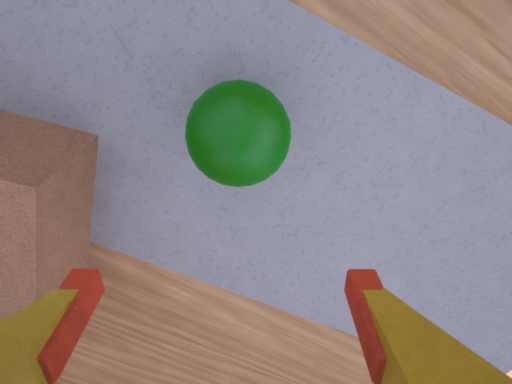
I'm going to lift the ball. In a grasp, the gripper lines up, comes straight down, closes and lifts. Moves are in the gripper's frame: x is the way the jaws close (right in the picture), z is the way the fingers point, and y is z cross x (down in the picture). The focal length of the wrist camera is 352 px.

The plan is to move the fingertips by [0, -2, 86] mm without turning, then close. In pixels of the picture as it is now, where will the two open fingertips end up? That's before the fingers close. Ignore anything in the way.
[166, 161] and [308, 161]

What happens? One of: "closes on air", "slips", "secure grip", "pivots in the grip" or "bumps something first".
slips
